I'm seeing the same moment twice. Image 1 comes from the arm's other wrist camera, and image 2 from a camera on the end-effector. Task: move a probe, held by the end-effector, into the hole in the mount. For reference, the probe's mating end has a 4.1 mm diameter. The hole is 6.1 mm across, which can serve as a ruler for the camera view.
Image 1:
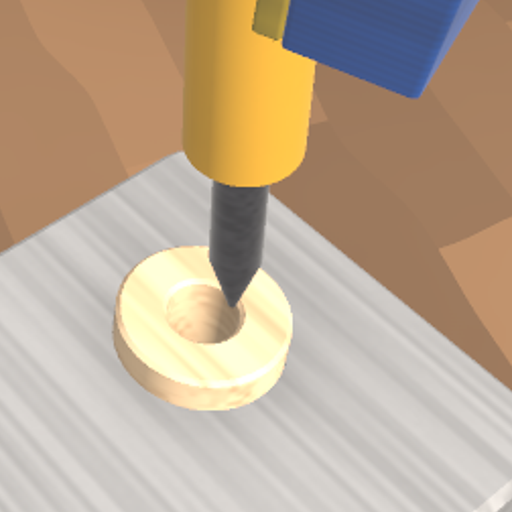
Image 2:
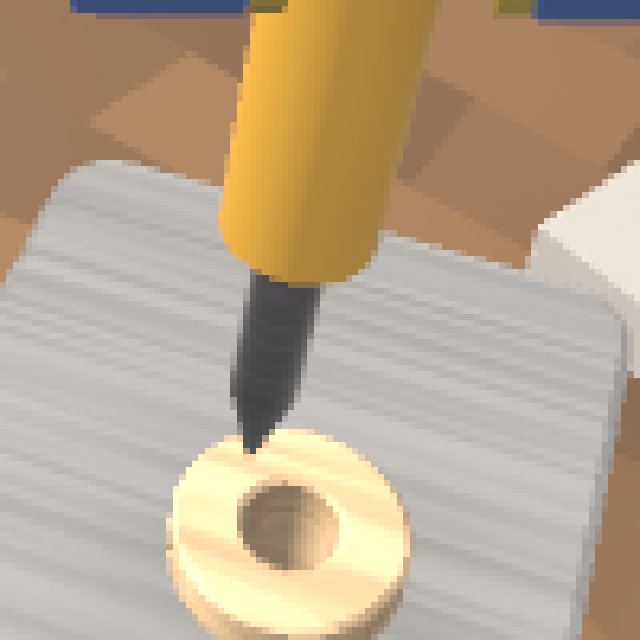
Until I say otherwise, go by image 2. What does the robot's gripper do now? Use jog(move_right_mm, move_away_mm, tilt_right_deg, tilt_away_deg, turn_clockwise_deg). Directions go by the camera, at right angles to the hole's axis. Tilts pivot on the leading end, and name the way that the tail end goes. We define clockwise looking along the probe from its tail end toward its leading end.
jog(3.1, -1.2, -3, -4, 0)
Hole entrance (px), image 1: [203, 310]
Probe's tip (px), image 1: [232, 304]
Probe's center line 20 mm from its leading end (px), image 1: [244, 131]
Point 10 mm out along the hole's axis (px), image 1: [217, 232]
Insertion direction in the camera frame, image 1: [0.02, 0.74, 0.67]
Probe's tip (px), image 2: [249, 453]
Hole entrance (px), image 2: [291, 523]
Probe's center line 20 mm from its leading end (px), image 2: [301, 214]
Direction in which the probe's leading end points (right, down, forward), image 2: [-0.05, 0.78, 0.63]
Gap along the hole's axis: 4.7 mm
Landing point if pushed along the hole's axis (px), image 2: [243, 497]
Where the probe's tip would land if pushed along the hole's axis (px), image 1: [225, 340]
